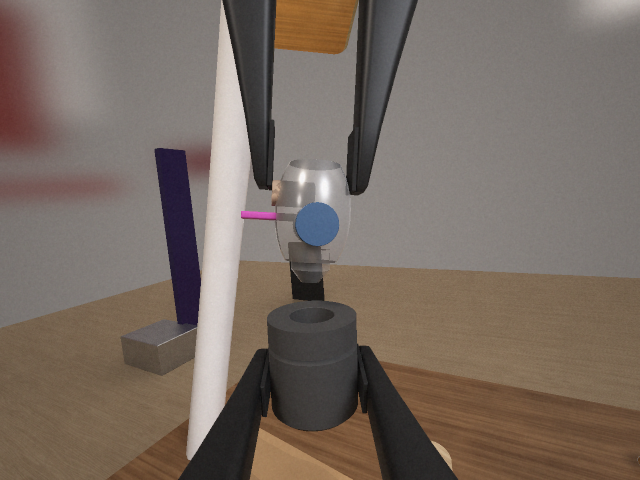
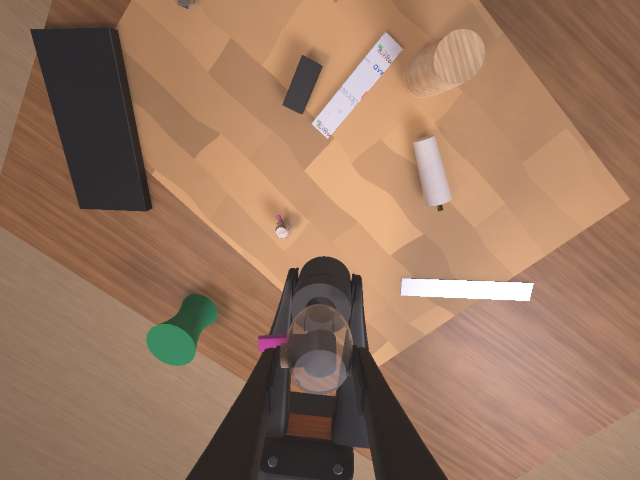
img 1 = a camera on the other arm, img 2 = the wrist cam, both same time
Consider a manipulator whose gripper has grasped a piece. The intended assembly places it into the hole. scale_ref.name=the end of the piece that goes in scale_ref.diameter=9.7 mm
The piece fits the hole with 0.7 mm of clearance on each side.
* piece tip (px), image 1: [309, 281]
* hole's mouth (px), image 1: [311, 314]
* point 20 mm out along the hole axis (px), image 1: [308, 234]
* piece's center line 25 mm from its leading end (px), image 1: [314, 183]
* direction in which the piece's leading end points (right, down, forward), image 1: [-0.05, 1.00, 0.01]
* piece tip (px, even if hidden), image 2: [318, 314]
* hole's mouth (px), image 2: [320, 310]
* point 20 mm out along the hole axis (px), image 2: [315, 347]
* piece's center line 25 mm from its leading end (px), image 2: [319, 360]
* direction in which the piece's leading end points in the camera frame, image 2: [-0.02, -0.27, 0.96]
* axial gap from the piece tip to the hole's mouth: 7 mm
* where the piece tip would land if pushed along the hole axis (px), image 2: [320, 302]
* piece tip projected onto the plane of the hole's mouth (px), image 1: [310, 310]

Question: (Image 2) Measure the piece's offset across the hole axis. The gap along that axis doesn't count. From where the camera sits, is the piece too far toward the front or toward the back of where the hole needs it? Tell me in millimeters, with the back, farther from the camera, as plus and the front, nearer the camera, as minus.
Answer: -3 mm

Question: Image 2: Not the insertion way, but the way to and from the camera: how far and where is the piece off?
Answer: 3 mm too close to the camera

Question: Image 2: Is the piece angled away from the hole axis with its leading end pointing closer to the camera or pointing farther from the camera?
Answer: farther

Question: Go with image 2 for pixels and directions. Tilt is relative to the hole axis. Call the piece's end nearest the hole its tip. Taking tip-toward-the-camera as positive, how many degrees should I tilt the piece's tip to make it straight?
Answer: 6.7 degrees

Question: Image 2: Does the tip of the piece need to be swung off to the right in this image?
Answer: Yes.

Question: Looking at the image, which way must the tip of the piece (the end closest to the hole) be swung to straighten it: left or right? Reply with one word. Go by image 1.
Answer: right

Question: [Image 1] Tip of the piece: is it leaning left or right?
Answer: Left.
